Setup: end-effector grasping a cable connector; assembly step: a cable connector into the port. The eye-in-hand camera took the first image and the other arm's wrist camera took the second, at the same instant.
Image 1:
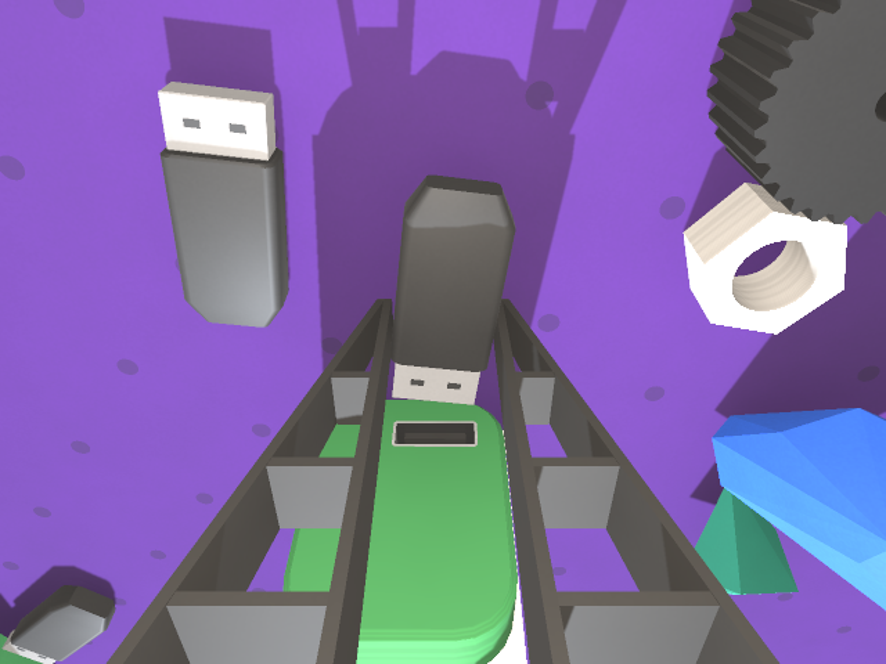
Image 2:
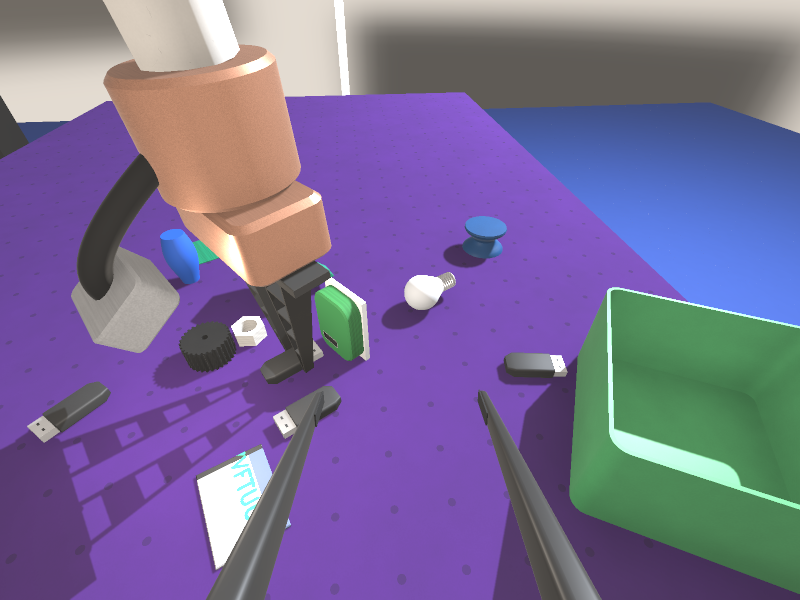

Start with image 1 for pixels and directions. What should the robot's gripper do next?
Swing the cable connector's back end 7 degrees left and 3 degrees towards the camera, pivoting on its tip. Then push it straight in.

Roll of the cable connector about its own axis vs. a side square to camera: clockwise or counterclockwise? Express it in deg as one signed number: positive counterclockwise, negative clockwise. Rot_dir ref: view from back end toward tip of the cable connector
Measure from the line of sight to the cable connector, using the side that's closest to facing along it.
5
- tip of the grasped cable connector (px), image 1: (433, 392)
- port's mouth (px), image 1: (435, 433)
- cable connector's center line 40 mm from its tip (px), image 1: (457, 229)
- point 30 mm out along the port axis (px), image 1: (433, 333)
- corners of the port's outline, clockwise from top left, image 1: (396, 423), (474, 423), (475, 444), (394, 444)
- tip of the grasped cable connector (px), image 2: (318, 347)
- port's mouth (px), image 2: (330, 339)
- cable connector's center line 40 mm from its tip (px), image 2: (274, 371)
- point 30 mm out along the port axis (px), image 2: (301, 357)
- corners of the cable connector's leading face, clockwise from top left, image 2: (312, 338), (322, 351), (323, 355), (313, 343)
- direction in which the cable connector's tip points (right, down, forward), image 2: [0.80, -0.43, 0.42]
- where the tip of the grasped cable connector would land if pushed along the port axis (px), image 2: (330, 339)
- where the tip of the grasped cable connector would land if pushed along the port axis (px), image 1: (433, 434)

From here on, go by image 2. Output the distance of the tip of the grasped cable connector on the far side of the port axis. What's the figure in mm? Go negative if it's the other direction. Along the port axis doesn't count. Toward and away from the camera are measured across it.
-0.3

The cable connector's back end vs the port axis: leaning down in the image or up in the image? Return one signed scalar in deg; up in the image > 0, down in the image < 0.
3
